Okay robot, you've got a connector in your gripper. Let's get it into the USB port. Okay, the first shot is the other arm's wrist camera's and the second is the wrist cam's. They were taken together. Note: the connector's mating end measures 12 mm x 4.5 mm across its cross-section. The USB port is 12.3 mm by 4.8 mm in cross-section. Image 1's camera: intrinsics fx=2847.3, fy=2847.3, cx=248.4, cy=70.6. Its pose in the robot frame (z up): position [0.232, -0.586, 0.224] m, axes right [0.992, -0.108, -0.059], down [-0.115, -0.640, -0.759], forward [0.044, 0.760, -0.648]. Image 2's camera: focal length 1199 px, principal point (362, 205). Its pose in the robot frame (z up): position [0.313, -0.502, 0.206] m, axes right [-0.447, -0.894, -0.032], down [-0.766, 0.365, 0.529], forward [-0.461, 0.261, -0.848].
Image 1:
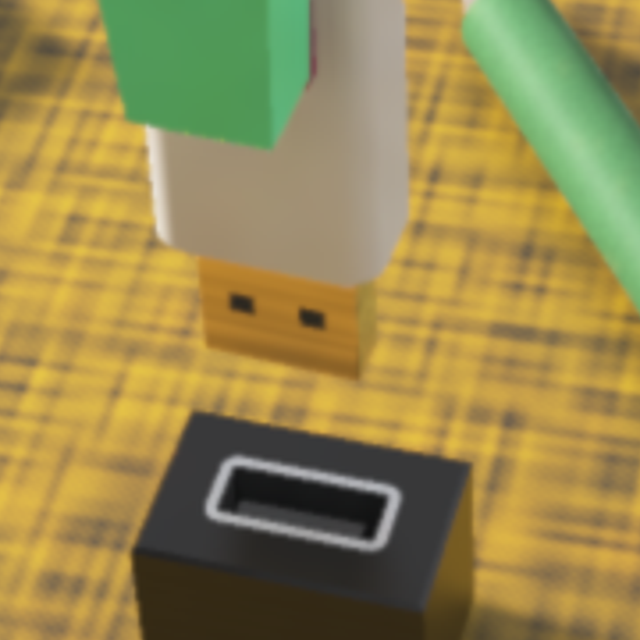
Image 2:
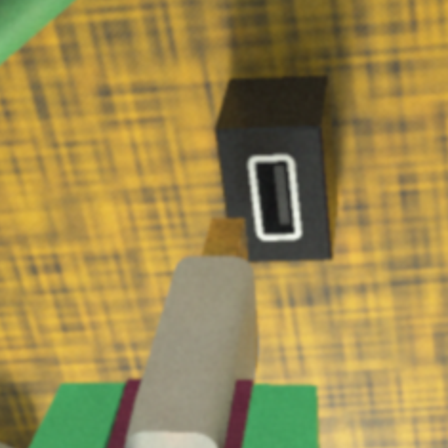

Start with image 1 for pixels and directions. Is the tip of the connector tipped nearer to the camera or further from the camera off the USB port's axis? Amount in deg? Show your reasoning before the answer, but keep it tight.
If it were straight, the connector would be seen about 44° from end-on
It's seen about 44° from end-on
Its tail end leans 44 - 44 = 0°
Final answer: 0 degrees
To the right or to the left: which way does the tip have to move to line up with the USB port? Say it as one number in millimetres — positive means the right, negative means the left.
0.1
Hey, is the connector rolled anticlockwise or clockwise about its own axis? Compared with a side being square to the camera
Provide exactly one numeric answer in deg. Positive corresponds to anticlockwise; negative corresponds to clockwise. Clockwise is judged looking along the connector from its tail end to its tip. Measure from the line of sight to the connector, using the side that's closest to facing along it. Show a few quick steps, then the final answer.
Across its tip, its midline runs from (213, 328) to (369, 362)
Square to the camera, that would run from (208, 350) to (373, 340)
So it's rolled about 22° clockwise
Final answer: -22
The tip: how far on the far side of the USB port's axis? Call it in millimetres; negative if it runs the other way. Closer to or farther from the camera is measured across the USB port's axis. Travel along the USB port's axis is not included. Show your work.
Image 1: tip at (291, 345), USB port at (302, 503)
Image 2: tip at (231, 255), USB port at (275, 198)
Let g be the gap along the axis, d the offset away from image 1's camera, and s the offset to the right in image 1
s ≈ -0.1 mm
In image 1 it looks 11.4 mm out along the axis: 0.66 g + 0.76 d = 11.4
In image 2 it looks -4.4 mm across the axis (right is positive): -0.83 d - 0.55 s = -4.4
Solving: g = 11.1 mm, d = 5.4 mm
Final answer: 5.4
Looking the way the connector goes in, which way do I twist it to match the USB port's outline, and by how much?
Counterclockwise, 3°
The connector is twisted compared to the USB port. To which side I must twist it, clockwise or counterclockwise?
Counterclockwise
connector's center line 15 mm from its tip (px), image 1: (281, 194)
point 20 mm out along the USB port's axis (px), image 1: (289, 312)
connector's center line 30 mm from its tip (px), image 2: (196, 404)
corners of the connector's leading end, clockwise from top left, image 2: (211, 217), (245, 217), (250, 291), (217, 291)
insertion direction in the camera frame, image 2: [0.03, -0.53, 0.85]
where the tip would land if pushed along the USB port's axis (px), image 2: (241, 210)
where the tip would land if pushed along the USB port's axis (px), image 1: (298, 449)
